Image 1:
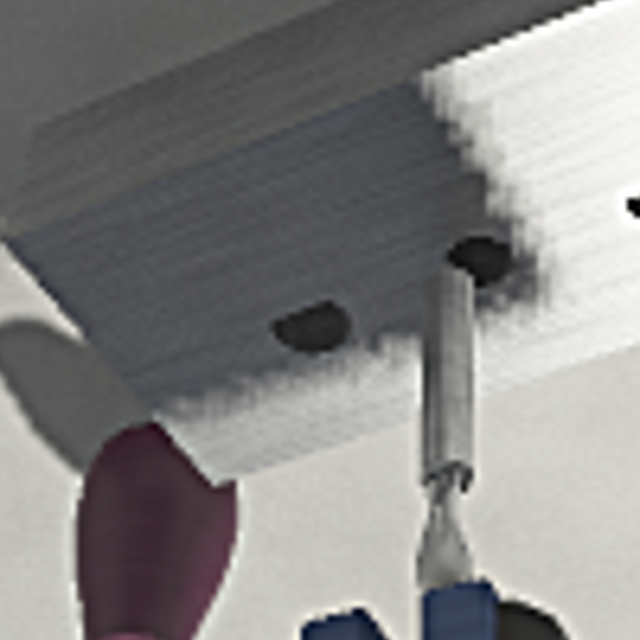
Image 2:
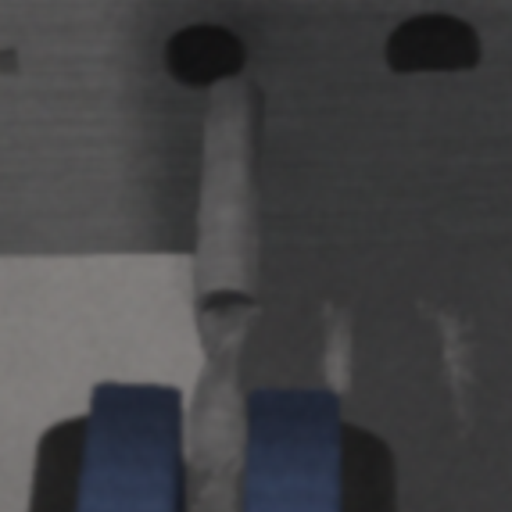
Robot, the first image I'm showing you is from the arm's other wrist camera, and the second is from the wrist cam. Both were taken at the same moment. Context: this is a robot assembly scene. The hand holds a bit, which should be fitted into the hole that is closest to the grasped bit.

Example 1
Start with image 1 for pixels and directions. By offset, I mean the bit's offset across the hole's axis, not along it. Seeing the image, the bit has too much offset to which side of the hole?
The left

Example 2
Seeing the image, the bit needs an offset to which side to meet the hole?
The right

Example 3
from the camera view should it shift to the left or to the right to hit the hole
to the right
